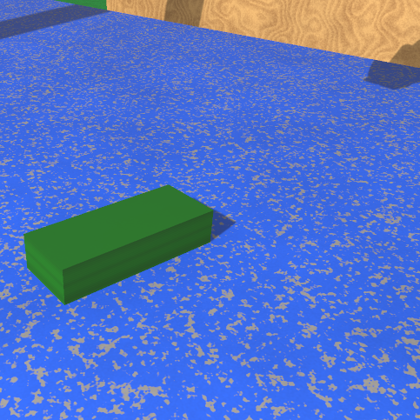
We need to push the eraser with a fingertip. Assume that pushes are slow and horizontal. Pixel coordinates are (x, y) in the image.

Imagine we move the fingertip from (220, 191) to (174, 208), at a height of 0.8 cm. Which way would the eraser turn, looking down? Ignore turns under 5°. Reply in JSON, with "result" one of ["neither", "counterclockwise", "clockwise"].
{"result": "neither"}
